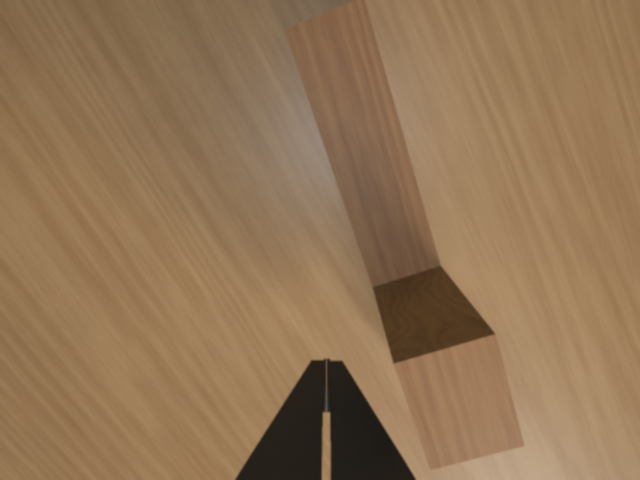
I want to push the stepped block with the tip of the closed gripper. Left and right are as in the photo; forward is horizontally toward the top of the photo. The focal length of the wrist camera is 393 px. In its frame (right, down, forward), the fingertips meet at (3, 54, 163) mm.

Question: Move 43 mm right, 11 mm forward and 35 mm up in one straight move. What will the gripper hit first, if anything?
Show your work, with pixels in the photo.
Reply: Path of the gripper's tip: (326, 369) to (461, 407)
Height above the table: 24 mm to 59 mm
After 15 mm, a finger hits the stepped block at (414, 423).
Answer: The stepped block
